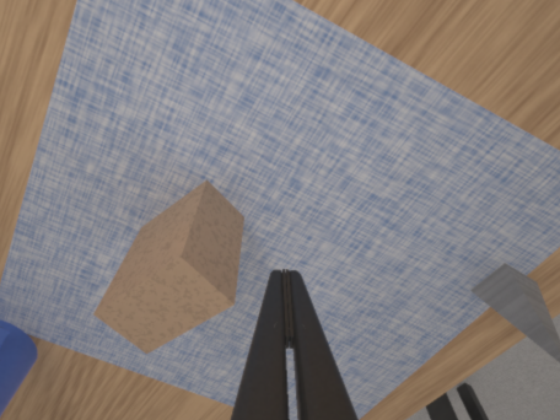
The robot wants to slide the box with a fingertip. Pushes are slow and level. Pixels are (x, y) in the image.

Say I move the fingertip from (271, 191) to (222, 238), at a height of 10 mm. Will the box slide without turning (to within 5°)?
No
